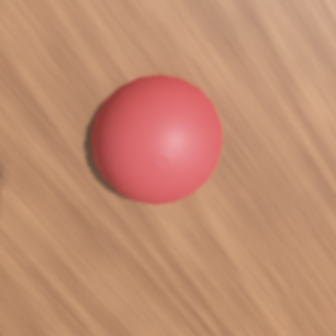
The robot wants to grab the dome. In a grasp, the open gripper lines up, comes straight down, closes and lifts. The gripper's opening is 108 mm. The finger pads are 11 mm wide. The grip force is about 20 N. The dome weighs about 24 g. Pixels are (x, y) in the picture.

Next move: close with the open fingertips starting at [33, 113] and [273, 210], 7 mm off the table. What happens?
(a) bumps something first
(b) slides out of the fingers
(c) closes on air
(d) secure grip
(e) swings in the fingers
d
